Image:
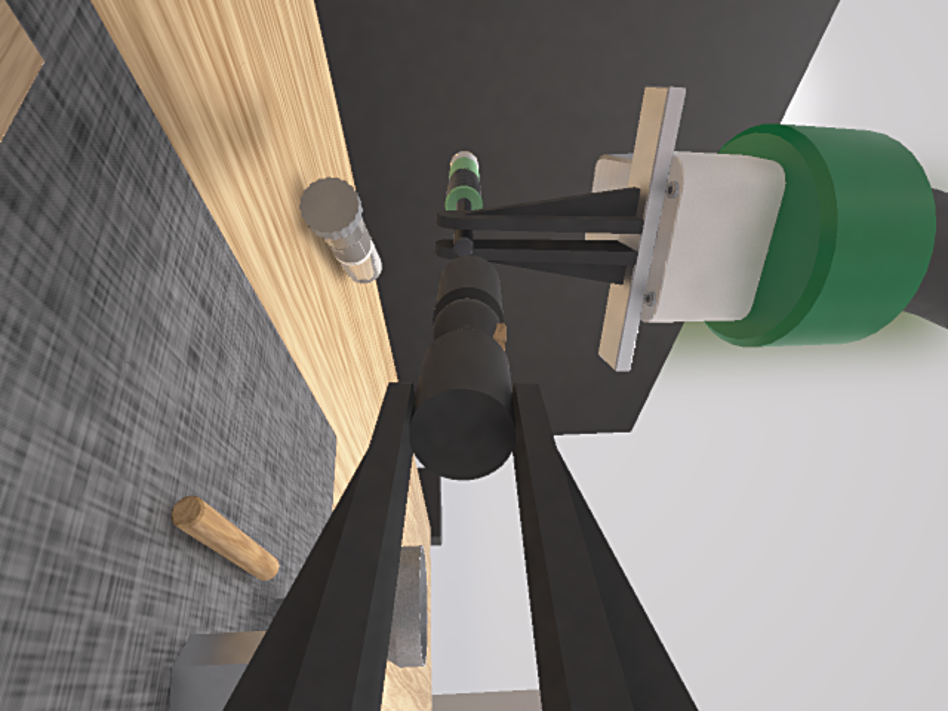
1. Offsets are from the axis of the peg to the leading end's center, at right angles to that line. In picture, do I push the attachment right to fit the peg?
No
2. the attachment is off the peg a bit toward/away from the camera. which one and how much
away, 0.7 mm
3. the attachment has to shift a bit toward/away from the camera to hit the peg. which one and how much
toward, 0.7 mm
